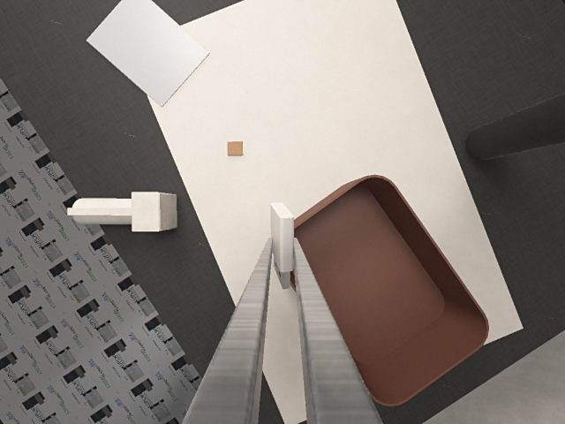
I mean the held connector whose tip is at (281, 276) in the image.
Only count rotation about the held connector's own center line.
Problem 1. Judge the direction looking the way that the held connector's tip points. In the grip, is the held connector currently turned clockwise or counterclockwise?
Counterclockwise

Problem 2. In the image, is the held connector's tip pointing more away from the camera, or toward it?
Away

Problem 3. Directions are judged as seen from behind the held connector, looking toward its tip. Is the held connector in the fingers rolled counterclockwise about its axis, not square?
Yes
